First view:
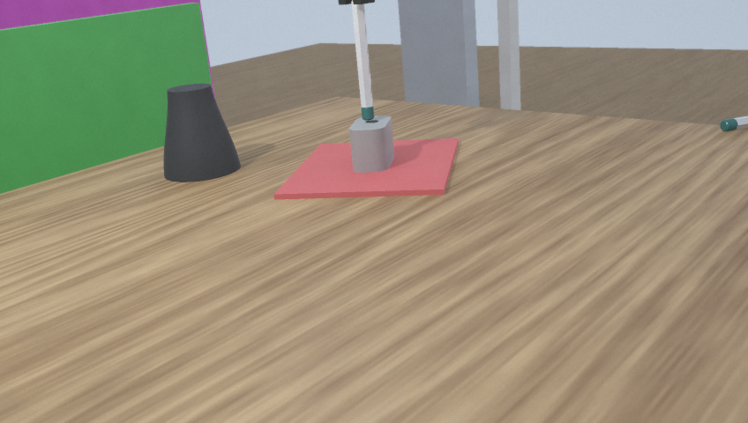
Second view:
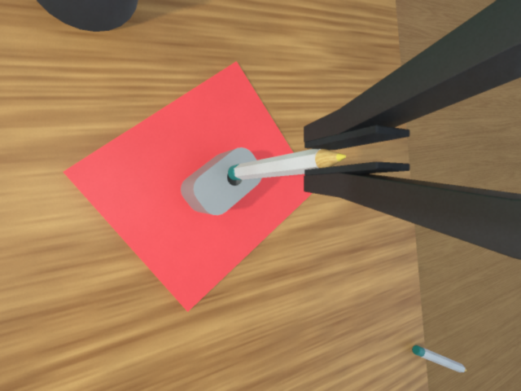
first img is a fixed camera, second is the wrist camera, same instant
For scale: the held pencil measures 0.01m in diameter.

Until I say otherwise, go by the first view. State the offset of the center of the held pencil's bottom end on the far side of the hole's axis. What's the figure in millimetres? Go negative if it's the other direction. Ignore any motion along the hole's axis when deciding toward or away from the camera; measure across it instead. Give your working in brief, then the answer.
The first view: leading end at (368, 119), hole at (372, 121)
The second view: leading end at (234, 172), hole at (235, 177)
Let g be the gap along the axis, d the offset away from the first view's camera, and s the offset to the right in the first view
s ≈ -2.9 mm
In the first view it looks 2.2 mm out along the axis: 0.98 g + 0.21 d = 2.2
In the second view it looks -3.2 mm across the axis (down is positive): -0.67 d + 0.74 s = -3.2
Solving: g = 1.9 mm, d = 1.6 mm
=> +1.6

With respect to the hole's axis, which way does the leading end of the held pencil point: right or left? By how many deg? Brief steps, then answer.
Leading end at (368, 119)
50 mm back along its center line: (362, 56)
If it were straight, that would be at (362, 56)
The difference has a component of 0.0 px right
At about 1.27 px/mm, that's 0.0 / 1.27 = 0.0 mm
Its rear end leans asin(0.0 / 50) = 0° that way
=> 0°
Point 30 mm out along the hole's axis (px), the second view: (254, 175)
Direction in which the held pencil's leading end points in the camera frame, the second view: [-0.46, -0.01, 0.89]
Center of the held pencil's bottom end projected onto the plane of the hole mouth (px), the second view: (233, 172)
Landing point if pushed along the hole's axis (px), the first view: (368, 121)
